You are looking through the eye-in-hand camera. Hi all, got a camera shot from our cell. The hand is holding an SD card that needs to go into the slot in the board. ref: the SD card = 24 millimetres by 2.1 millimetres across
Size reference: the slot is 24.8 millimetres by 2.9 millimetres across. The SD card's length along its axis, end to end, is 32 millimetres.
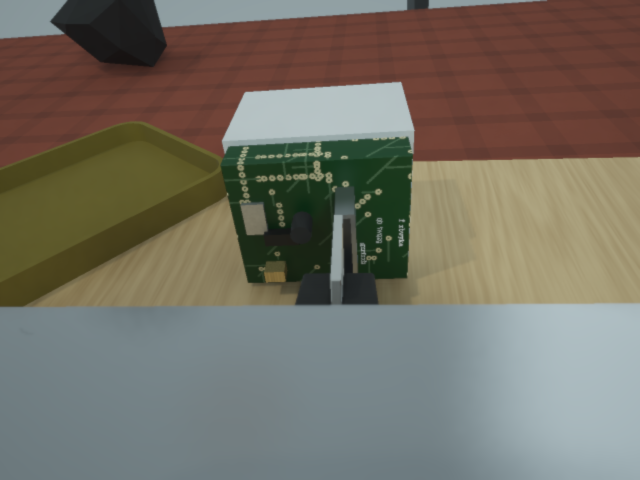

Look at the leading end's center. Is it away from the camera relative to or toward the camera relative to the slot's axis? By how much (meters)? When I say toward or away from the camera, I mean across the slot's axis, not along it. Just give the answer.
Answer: toward, 0.0020 m

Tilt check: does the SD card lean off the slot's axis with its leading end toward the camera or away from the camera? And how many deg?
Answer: away, 10.9°

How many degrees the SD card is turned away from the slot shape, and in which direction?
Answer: 1.6° clockwise

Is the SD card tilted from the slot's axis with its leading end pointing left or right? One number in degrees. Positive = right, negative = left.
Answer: 0.2
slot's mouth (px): (347, 256)
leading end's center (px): (339, 255)
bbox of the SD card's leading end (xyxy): [334, 214, 344, 293]
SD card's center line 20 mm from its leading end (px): (338, 297)
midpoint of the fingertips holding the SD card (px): (338, 291)
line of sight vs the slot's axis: 39.4°
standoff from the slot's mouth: 0.0024 m
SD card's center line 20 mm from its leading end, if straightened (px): (338, 310)
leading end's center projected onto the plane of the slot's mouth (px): (339, 250)
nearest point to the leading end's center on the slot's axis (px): (347, 261)
